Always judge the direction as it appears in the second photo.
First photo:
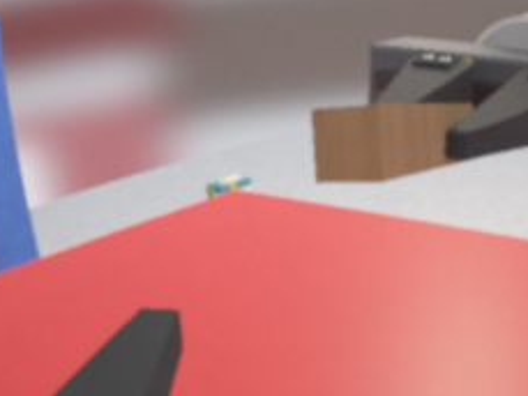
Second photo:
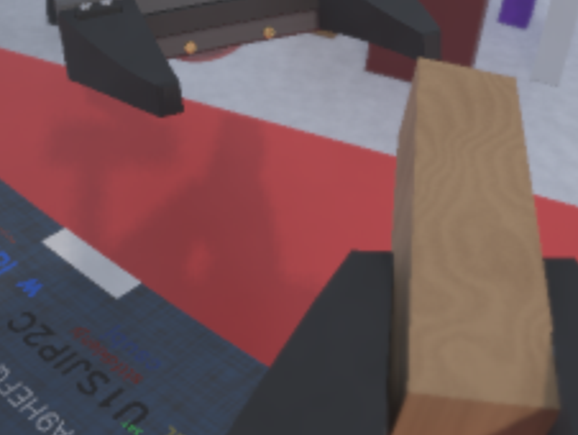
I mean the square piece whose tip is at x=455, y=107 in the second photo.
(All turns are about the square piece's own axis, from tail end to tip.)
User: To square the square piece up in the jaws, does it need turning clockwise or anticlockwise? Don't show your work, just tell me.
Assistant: Anticlockwise
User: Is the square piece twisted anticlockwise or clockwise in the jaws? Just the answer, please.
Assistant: Clockwise
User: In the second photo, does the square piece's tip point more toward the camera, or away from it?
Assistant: Away
